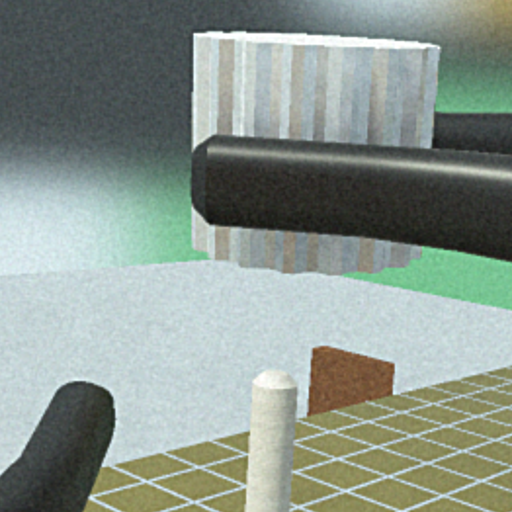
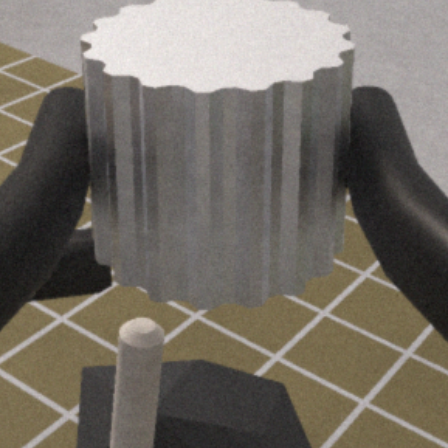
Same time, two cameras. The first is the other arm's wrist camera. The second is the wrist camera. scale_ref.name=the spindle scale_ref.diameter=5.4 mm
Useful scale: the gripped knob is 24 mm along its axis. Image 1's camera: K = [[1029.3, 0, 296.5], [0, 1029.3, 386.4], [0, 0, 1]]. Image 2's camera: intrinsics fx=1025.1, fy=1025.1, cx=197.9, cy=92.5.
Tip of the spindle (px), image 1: (276, 373)
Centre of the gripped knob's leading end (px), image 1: (306, 245)
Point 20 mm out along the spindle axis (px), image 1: (287, 203)
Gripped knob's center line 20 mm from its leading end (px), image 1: (315, 74)
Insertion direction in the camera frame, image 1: [-0.07, 0.96, 0.26]
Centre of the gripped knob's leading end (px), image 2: (217, 235)
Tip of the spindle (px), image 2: (142, 325)
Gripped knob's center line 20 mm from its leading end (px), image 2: (217, 71)
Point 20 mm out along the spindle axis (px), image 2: (156, 179)
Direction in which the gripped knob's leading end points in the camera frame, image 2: [0.01, 0.91, 0.41]
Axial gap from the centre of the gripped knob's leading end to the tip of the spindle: 14.5 mm
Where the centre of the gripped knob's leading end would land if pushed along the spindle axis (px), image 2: (204, 339)
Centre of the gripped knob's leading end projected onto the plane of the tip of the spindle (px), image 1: (298, 360)

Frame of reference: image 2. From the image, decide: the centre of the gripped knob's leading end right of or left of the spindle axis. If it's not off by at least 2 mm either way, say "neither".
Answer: Right

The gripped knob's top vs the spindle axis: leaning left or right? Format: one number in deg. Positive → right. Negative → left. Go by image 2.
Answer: -6

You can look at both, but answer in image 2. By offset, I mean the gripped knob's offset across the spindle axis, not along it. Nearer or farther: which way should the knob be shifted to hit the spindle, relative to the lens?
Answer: Farther

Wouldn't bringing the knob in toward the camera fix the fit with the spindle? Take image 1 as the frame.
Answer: Yes
